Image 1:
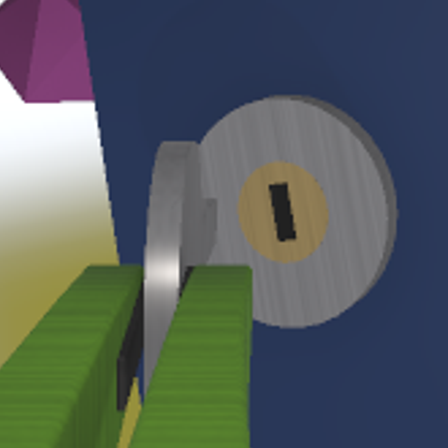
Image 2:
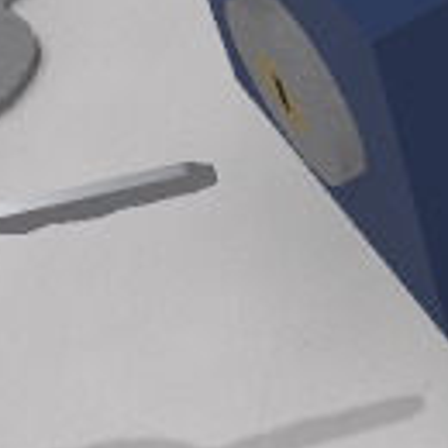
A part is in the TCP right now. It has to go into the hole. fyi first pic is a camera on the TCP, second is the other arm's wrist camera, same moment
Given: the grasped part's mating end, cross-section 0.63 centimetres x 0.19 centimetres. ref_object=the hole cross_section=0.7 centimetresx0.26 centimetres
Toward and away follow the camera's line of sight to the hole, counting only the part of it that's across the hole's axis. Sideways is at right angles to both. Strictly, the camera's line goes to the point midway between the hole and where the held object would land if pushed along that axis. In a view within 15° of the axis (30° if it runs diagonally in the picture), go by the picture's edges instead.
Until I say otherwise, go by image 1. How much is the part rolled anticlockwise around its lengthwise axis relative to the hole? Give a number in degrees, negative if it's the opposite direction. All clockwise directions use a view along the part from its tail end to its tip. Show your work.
Across its tip, its midline runs from (202, 210) to (217, 210)
Matched to the hole, that would run from (202, 212) to (217, 209)
So it's rolled about 11° clockwise
=> -11
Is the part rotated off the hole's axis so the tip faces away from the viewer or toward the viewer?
Away
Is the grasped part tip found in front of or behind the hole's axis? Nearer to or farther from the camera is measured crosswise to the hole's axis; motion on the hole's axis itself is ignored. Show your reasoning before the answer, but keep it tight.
Image 1: tip at (209, 210), hole at (282, 211)
Image 2: tip at (215, 173), hole at (282, 93)
Let g be the gap along the axis, d the offset away from image 1's camera, and s the offset downward in image 1
s ≈ -3.9 mm
In image 1 it looks 7.7 mm out along the axis: 0.42 g + 0.91 d + 0.02 s = 7.7
In image 2 it looks 12.1 mm out along the axis: 0.98 g - 0.15 d - 0.1 s = 12.1
Solving: g = 12.4 mm, d = 2.8 mm
=> Behind
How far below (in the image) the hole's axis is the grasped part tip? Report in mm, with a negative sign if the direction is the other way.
-3.9
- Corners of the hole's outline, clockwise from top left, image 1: (268, 184), (286, 182), (297, 239), (278, 241)
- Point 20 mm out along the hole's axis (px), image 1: (215, 247)
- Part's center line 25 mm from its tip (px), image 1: (191, 248)
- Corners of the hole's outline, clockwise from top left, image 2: (271, 70), (281, 82), (292, 117), (283, 105)
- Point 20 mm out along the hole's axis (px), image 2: (139, 171)
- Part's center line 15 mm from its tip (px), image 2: (92, 202)
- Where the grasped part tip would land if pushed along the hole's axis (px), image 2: (301, 126)
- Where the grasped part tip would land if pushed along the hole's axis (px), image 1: (251, 191)
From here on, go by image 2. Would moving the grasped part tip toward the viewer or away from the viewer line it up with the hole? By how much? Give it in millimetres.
0.2 mm away
